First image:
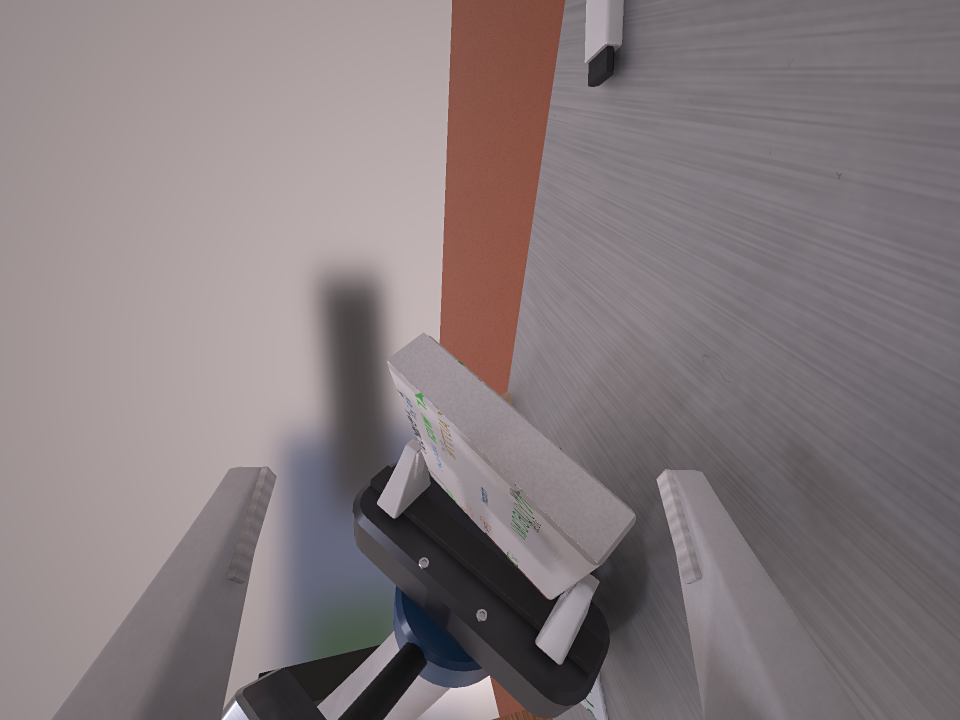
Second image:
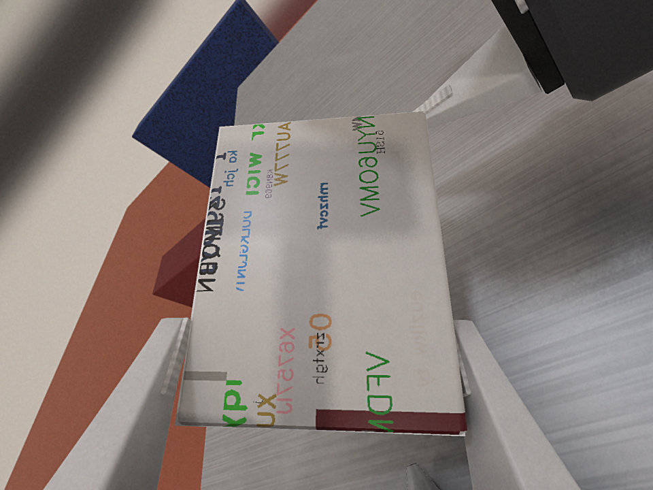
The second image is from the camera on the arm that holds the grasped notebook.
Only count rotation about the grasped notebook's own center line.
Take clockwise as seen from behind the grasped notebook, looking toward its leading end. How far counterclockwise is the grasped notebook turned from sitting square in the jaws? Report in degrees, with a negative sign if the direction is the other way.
8
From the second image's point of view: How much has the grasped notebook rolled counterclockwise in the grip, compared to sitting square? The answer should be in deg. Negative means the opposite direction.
8
